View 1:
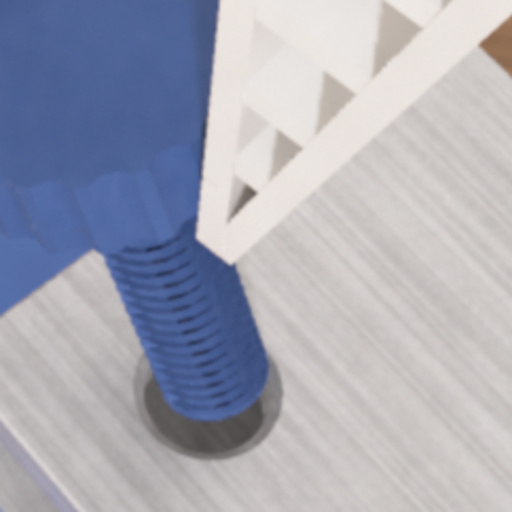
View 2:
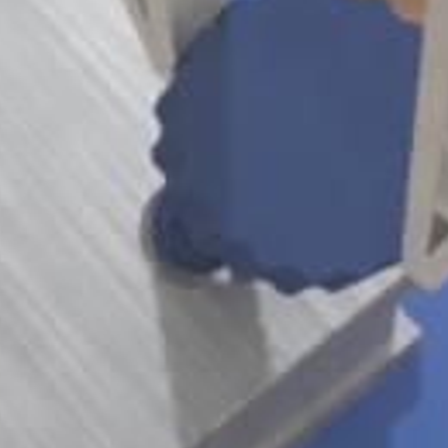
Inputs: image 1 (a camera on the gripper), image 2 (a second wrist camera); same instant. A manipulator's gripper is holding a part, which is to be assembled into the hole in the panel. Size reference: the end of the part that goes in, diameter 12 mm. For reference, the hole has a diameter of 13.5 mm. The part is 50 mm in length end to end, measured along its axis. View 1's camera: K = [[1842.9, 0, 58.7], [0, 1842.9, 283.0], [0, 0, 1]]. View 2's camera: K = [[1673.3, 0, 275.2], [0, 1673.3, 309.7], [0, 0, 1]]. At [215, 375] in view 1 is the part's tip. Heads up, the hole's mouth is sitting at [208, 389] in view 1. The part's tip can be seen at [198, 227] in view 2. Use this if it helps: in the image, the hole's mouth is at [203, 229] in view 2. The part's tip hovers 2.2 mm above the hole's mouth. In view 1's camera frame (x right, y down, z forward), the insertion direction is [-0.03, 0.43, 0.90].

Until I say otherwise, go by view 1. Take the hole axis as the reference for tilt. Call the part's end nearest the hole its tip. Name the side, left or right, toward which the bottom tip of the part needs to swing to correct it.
left
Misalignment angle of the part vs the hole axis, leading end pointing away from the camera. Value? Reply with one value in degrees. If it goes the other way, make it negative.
-6
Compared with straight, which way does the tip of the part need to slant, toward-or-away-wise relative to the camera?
Away from the camera
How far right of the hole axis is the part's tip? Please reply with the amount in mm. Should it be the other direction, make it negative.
0.3
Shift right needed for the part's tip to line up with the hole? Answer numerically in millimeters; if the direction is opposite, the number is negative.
-0.3
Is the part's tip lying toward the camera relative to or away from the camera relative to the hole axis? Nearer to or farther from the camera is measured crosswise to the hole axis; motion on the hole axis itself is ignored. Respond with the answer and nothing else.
away
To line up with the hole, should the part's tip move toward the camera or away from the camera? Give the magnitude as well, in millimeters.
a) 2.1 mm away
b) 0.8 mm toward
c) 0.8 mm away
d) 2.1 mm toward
b
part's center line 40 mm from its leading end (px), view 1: [118, 128]
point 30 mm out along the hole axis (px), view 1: [243, 265]
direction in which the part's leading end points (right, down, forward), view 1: [0.28, 0.58, 0.76]
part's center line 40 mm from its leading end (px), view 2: [294, 151]
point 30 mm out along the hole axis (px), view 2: [182, 116]
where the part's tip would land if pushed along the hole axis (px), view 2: [199, 234]
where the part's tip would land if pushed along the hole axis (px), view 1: [213, 383]
